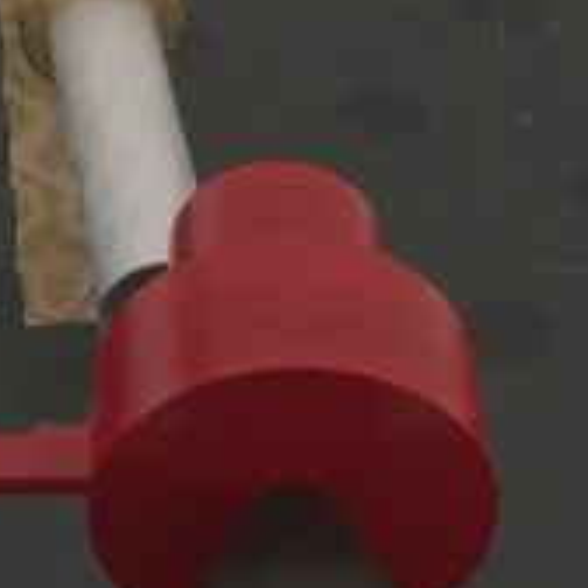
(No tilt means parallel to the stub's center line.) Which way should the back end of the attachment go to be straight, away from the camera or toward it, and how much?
Toward the camera, 2 degrees.
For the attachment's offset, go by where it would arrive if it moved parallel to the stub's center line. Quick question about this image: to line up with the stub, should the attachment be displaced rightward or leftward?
It should be displaced leftward.
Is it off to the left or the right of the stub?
right
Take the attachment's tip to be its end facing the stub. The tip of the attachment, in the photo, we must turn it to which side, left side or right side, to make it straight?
left
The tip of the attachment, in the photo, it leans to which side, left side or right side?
right
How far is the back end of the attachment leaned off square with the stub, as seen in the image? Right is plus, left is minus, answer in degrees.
-8°
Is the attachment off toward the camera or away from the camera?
toward the camera
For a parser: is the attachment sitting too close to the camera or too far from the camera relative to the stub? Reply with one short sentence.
It is too close to the camera.
